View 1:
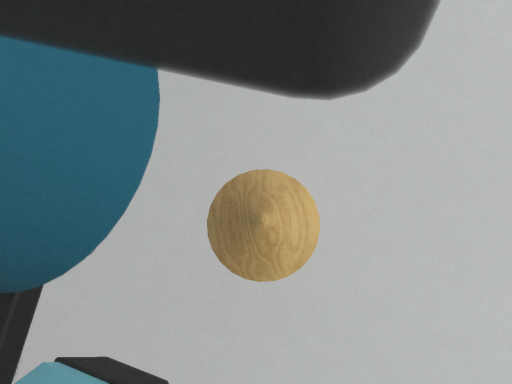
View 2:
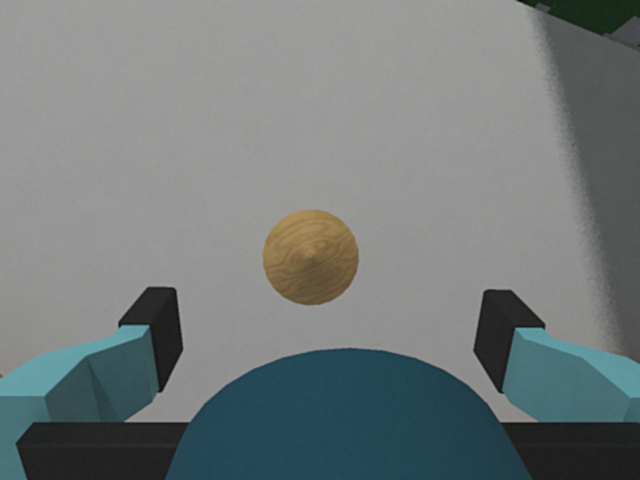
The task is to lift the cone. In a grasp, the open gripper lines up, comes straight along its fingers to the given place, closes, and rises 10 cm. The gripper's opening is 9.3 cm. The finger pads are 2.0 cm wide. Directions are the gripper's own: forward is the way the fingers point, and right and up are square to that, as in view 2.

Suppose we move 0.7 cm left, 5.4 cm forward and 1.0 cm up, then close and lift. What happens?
It slips out of the fingers as they lift.

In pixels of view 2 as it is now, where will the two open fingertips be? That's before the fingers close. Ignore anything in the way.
[200, 232] and [417, 234]

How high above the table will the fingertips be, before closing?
1.2 cm

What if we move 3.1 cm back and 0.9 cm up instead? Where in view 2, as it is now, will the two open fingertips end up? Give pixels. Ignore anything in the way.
[136, 357] and [532, 359]

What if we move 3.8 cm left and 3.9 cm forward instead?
[114, 267] and [347, 269]
